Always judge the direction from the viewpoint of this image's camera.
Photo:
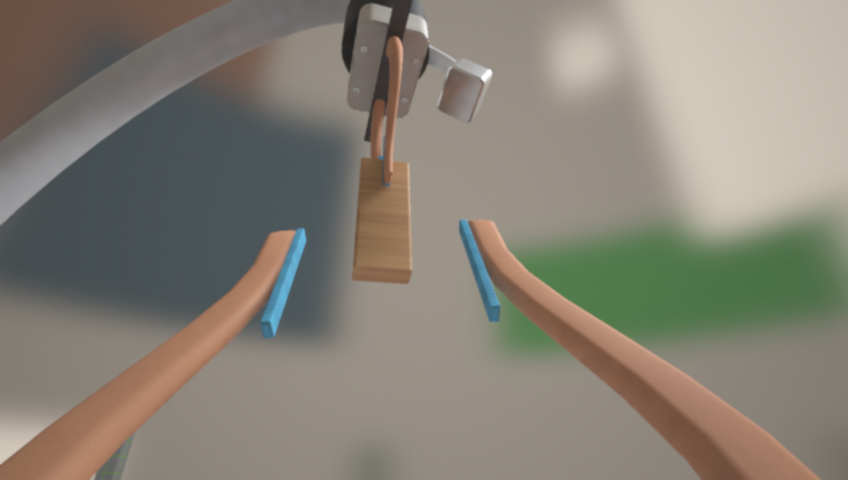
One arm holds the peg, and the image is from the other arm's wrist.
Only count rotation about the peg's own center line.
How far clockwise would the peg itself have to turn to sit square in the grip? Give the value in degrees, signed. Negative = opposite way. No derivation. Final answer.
5.2
